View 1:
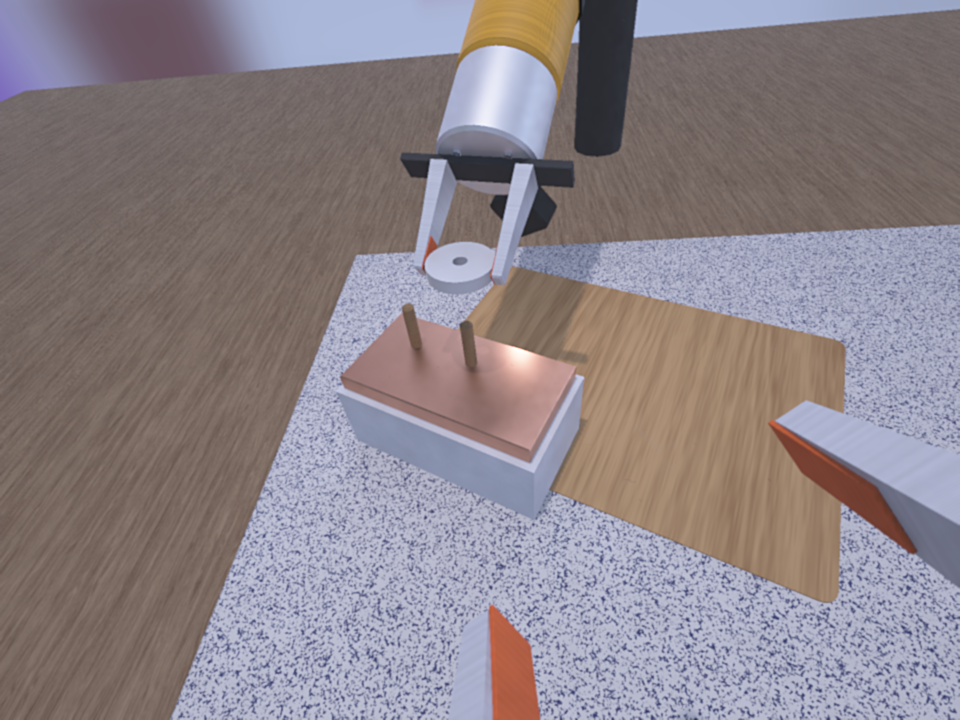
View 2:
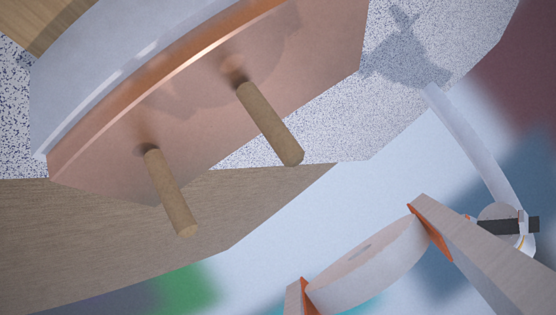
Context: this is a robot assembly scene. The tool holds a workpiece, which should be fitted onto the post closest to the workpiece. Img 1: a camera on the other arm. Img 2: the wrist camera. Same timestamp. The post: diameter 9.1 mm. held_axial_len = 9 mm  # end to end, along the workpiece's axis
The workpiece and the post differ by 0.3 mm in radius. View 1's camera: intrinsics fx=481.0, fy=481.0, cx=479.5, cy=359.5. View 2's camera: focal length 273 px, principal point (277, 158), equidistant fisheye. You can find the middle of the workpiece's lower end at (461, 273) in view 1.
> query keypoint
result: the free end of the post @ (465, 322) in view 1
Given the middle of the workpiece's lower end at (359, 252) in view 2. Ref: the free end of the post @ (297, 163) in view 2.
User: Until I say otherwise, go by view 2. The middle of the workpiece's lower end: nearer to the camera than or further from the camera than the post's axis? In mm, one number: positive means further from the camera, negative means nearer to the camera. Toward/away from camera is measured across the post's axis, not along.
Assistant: -3.4
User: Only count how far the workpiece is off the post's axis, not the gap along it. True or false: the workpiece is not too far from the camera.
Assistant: True
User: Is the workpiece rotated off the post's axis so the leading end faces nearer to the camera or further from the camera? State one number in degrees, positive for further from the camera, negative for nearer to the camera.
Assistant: 0.0
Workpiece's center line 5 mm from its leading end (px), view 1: (460, 266)
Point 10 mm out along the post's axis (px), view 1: (464, 311)
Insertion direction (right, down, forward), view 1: [0.08, 0.70, 0.70]
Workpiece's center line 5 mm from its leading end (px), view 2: (367, 264)
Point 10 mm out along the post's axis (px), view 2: (313, 185)
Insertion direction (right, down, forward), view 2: [-0.54, -0.78, 0.31]
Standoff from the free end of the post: 38.4 mm
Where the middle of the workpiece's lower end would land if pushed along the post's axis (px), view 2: (296, 161)
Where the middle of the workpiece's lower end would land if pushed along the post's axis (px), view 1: (467, 319)
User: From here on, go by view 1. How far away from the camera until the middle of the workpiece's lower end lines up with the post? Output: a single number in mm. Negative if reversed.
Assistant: -2.9
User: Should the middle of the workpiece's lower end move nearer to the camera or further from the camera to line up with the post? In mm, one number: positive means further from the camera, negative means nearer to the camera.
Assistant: -2.9
